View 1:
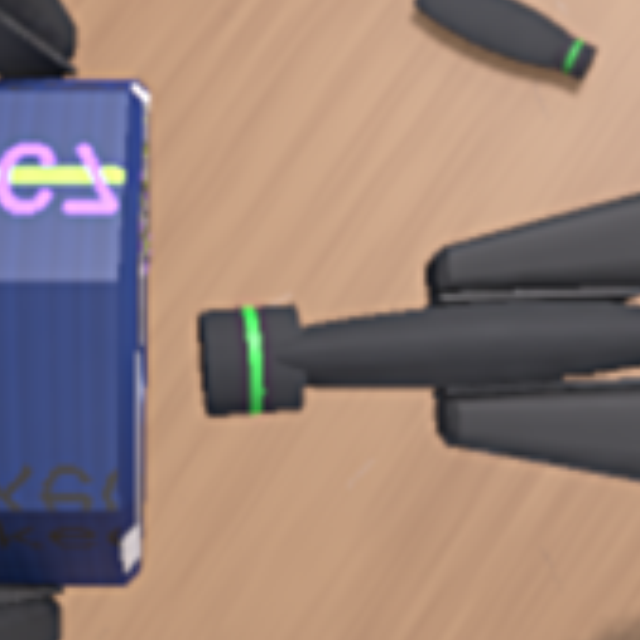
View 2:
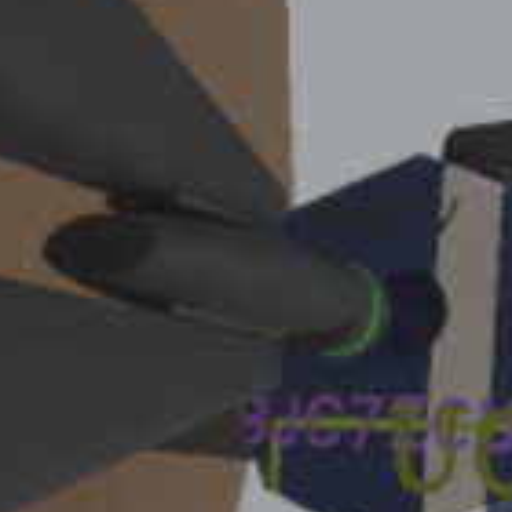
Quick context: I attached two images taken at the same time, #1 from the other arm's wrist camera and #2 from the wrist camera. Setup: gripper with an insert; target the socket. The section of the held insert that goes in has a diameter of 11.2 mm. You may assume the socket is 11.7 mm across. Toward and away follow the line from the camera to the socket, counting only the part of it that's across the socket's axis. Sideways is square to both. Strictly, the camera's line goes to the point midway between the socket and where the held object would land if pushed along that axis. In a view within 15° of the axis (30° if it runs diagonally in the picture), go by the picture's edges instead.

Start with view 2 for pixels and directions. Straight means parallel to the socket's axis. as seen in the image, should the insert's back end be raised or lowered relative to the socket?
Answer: it should be raised.

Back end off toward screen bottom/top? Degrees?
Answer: Toward screen bottom, 5°

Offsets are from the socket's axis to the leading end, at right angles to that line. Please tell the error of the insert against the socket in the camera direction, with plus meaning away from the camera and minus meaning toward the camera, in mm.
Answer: +3.8 mm

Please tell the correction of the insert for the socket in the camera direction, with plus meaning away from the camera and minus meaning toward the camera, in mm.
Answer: -3.8 mm
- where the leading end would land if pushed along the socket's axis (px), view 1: (143, 364)
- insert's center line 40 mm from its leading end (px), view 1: (574, 340)
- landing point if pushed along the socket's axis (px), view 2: (366, 320)
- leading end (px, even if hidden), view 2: (349, 311)
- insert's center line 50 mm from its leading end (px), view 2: (121, 251)
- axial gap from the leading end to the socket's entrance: 6.0 mm
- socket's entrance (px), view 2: (402, 313)
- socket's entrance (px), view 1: (142, 368)

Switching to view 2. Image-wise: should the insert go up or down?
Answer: Up

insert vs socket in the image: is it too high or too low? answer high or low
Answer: low
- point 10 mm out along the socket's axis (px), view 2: (376, 297)
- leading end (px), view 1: (202, 364)
